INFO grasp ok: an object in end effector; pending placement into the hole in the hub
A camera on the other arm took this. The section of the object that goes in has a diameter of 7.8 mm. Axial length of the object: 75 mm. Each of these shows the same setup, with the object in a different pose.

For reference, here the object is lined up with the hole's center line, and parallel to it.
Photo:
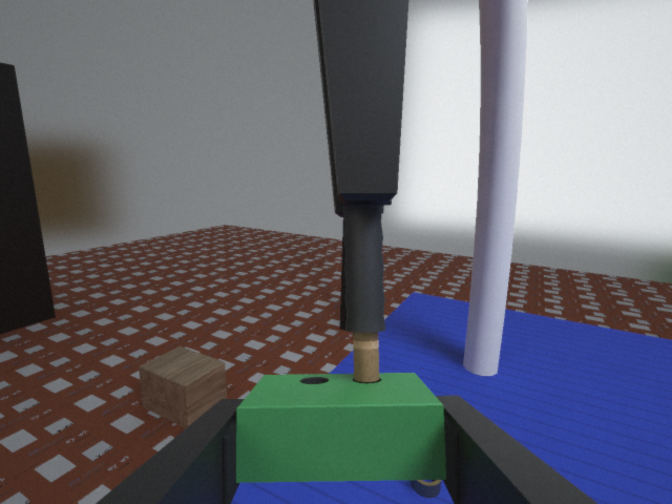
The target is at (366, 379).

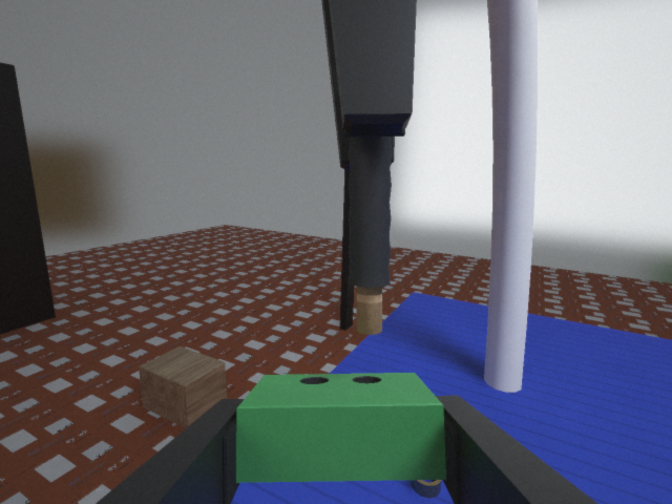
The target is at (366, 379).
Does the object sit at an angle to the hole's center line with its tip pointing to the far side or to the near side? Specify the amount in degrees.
11.7° to the far side
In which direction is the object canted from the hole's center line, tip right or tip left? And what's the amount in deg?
1.6° left
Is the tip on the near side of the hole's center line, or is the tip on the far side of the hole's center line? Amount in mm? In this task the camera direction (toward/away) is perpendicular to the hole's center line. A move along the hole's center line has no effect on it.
1.5 mm to the near side

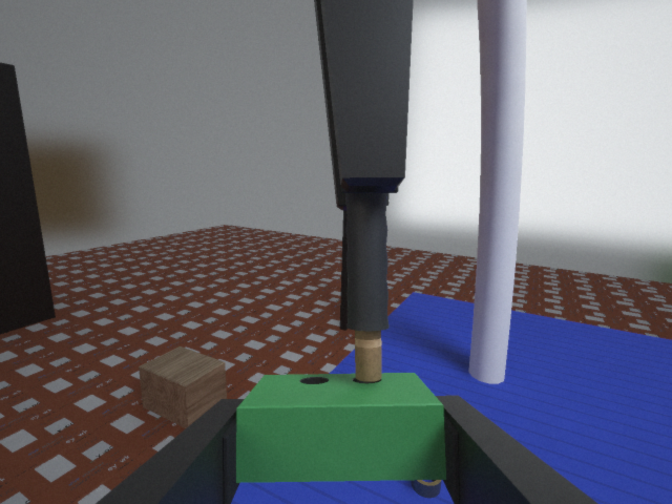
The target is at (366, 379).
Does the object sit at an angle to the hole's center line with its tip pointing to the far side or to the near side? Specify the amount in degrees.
3.1° to the far side
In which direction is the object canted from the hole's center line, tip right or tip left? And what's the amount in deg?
0.6° left
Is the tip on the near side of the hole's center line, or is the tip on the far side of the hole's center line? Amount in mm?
4.2 mm to the near side

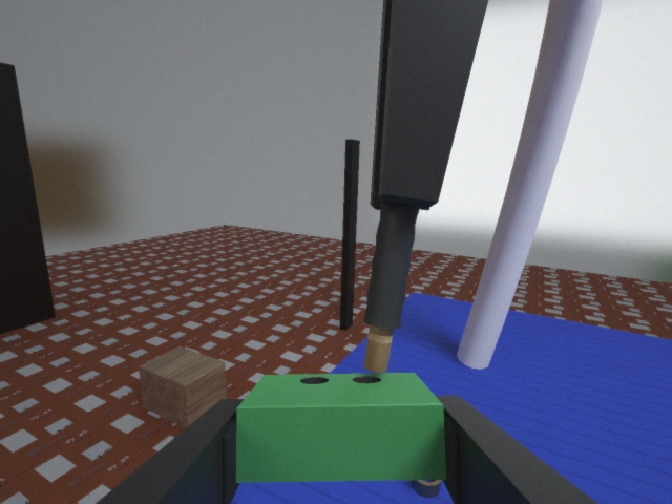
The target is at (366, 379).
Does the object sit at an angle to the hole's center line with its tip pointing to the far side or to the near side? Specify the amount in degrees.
5.3° to the far side
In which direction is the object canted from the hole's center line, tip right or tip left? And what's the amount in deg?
9.9° left
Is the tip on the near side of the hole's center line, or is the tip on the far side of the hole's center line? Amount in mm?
7.5 mm to the far side

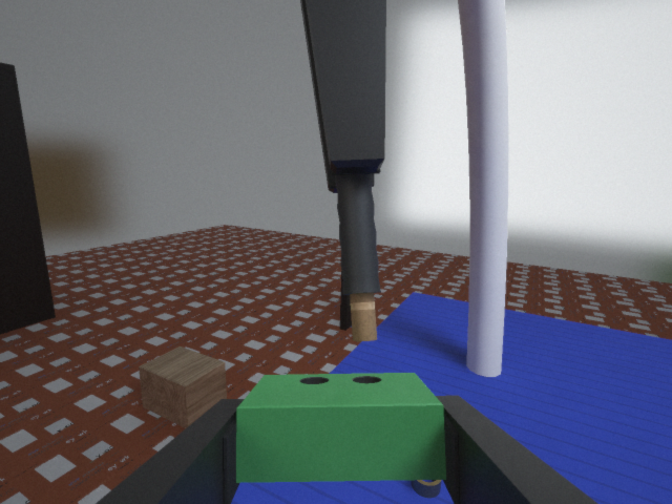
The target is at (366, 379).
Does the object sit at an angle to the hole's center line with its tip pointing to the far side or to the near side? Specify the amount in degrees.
2.8° to the near side
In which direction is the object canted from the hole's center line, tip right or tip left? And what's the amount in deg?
2.7° right
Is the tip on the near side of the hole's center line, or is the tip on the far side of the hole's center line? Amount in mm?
3.4 mm to the far side

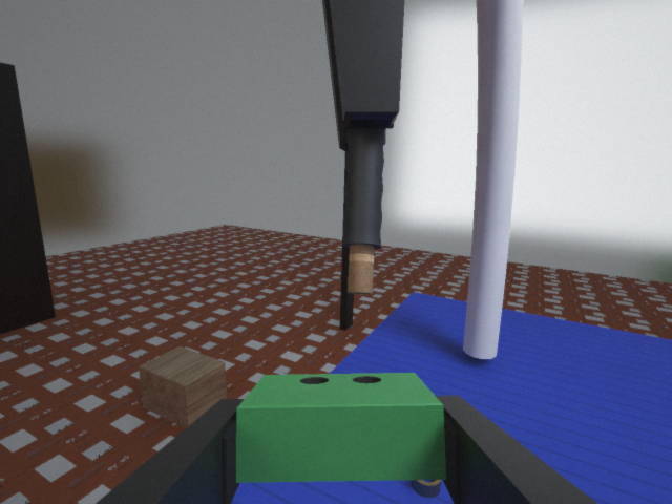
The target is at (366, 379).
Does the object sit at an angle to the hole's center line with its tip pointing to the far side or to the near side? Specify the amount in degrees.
4.6° to the near side
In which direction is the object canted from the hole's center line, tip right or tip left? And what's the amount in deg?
3.6° left
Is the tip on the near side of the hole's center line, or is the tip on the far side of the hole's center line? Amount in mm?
0.3 mm to the far side

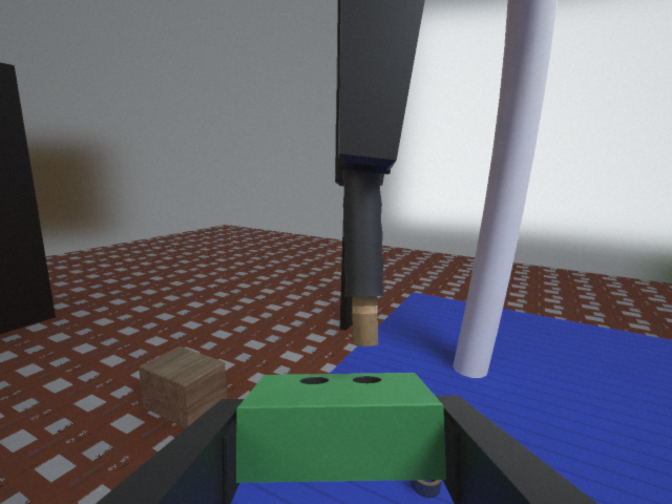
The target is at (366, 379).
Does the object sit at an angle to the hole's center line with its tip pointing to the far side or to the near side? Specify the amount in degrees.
0.0°
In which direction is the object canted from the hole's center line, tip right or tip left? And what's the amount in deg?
0.0°
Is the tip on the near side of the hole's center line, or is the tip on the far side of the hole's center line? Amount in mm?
0.0 mm

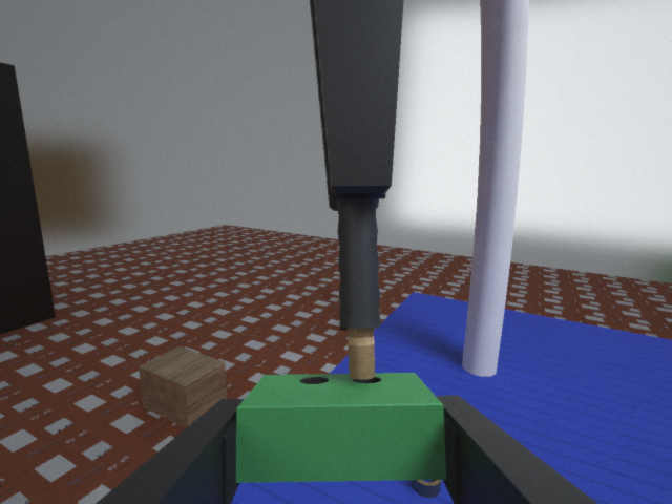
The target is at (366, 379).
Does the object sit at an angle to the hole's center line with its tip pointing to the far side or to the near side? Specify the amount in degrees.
0.3° to the near side
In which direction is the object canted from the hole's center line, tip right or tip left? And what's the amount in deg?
0.5° right
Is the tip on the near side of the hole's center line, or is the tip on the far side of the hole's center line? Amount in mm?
3.2 mm to the near side
